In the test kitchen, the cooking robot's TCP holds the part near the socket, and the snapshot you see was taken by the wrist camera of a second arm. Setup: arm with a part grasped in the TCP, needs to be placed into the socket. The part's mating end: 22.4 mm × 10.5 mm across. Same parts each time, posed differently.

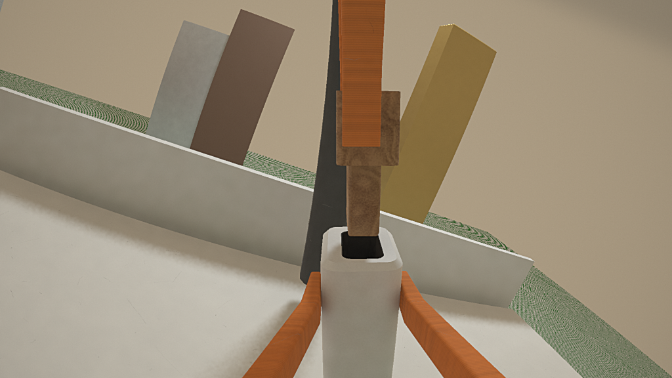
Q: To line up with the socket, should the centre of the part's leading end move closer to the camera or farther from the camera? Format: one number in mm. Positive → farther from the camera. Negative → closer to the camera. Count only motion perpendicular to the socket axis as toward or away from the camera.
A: 0.0
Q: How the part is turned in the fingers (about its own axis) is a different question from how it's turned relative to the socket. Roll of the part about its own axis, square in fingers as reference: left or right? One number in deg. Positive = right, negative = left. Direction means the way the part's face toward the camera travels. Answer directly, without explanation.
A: 0
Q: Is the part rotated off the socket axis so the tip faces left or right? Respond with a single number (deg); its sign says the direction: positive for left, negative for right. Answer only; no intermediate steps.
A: 0
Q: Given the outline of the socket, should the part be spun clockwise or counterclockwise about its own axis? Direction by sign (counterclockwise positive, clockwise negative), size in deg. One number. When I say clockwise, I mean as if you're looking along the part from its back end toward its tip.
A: 0
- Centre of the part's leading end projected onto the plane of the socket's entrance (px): (361, 243)
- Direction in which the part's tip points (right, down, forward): [0.00, 0.97, 0.25]

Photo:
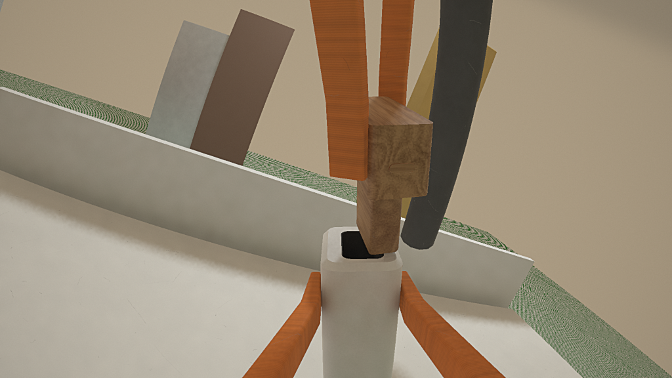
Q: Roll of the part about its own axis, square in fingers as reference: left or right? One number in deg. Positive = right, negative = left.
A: +31
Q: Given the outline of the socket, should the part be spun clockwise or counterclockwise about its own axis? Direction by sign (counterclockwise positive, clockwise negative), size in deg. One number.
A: -9
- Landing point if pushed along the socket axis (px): (375, 243)
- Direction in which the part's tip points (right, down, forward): [0.01, 0.92, 0.40]

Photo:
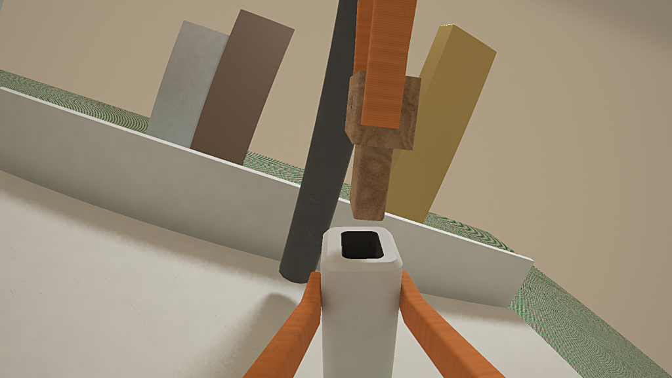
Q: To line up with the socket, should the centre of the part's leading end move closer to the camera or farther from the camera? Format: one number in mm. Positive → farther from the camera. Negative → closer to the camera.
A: -1.4
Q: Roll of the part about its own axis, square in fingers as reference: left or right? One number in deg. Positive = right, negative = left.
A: 0
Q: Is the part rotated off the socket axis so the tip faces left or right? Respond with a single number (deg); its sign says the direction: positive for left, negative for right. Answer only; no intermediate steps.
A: +6
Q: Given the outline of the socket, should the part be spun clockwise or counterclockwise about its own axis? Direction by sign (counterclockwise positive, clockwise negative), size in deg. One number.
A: -2
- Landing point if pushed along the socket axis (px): (364, 242)
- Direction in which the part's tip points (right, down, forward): [-0.10, 0.96, 0.25]

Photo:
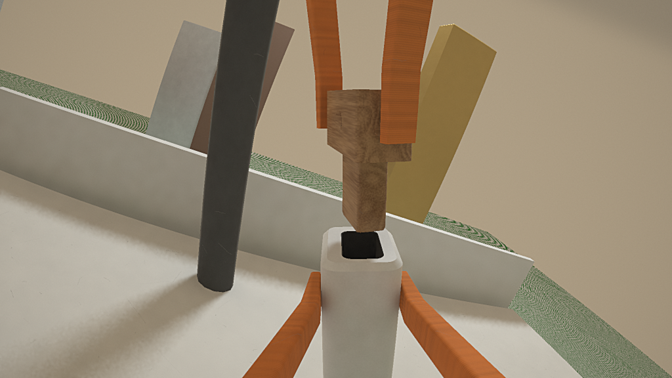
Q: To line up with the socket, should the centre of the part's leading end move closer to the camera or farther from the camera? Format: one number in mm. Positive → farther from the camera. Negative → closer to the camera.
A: -3.1
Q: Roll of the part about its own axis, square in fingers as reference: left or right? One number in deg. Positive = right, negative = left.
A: -11
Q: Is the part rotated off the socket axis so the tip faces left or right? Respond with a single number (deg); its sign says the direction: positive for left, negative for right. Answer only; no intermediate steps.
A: 0
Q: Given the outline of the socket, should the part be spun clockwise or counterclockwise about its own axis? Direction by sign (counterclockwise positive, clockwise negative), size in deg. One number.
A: -13
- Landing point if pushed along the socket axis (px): (362, 240)
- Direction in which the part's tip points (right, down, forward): [0.00, 0.97, 0.25]

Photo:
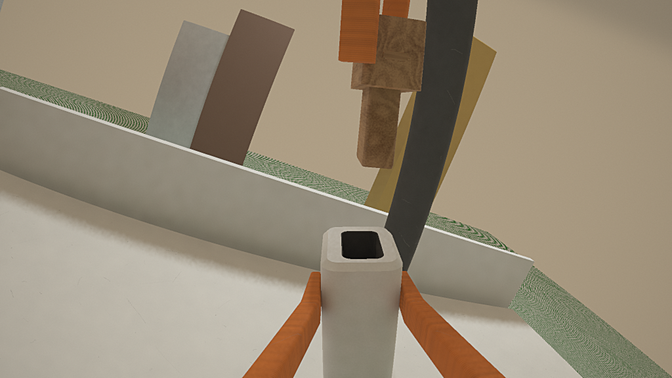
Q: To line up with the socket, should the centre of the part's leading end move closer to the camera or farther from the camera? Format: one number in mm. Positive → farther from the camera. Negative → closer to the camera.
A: -4.4
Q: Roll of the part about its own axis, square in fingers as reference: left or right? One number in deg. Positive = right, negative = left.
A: +20
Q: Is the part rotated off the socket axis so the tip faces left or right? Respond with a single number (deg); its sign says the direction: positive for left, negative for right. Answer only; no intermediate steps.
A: +5
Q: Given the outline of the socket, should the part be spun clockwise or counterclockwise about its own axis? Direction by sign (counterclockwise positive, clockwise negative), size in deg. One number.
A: -2
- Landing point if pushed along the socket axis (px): (371, 239)
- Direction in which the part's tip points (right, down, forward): [-0.09, 0.97, 0.23]

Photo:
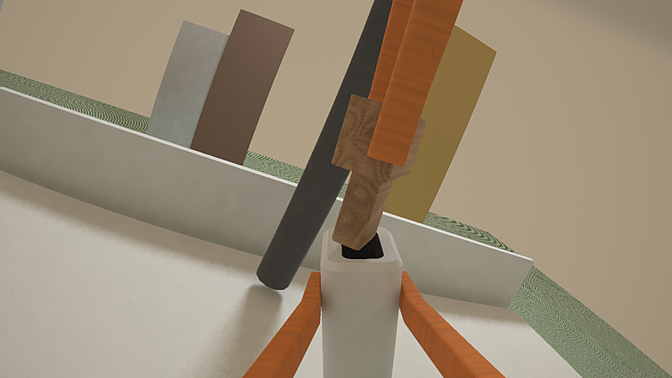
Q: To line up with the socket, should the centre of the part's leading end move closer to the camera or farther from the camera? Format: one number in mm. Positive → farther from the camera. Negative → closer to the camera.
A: +2.3
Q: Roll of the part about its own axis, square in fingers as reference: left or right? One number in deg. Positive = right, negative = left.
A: -22
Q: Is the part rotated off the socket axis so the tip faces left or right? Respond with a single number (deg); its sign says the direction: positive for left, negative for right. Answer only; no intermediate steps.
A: +16
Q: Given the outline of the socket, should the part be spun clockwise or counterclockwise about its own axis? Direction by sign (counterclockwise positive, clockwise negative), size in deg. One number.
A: +22
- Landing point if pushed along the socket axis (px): (353, 246)
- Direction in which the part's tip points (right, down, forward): [-0.28, 0.94, 0.21]

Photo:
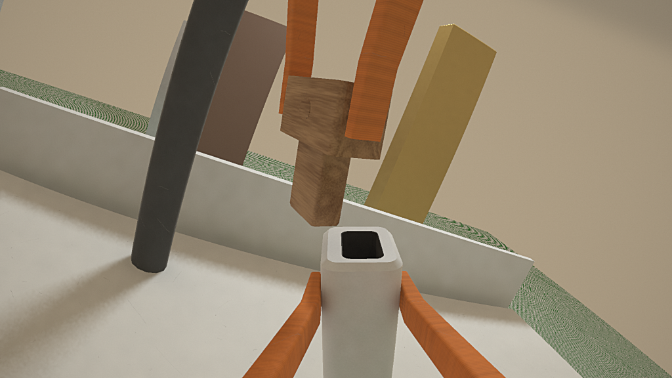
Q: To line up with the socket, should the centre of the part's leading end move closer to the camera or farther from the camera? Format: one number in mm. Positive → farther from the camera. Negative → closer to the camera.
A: 0.0
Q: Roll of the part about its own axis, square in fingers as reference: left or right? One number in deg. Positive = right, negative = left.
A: -3
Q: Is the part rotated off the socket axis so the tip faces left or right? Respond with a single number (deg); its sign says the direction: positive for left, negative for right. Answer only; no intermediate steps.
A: +10
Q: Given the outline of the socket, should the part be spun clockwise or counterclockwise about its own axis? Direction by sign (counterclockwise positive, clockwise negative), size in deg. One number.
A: -27
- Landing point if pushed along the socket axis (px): (313, 243)
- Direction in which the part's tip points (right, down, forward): [-0.17, 0.95, 0.25]
